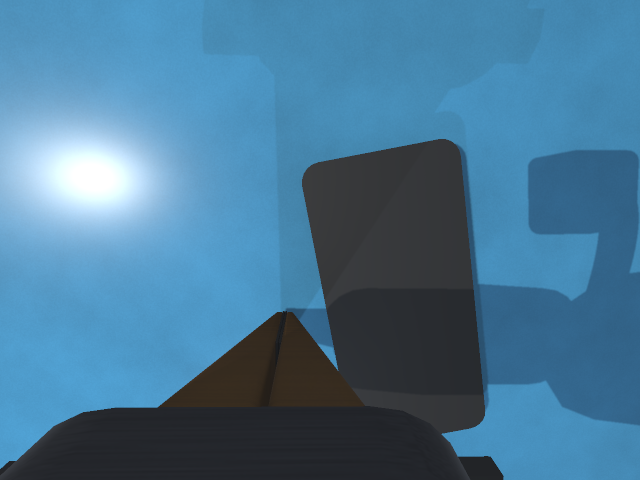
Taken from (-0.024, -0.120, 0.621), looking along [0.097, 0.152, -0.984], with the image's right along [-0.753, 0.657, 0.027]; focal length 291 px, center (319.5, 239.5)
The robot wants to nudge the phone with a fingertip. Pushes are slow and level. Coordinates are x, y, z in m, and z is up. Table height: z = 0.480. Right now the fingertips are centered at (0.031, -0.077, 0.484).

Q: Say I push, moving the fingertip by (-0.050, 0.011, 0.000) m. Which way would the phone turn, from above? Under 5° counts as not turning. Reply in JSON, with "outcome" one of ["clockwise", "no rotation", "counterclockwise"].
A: {"outcome": "clockwise"}

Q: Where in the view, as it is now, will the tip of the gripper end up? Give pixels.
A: (375, 278)

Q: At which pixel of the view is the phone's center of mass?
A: (398, 304)

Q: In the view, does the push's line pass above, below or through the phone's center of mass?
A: Above it
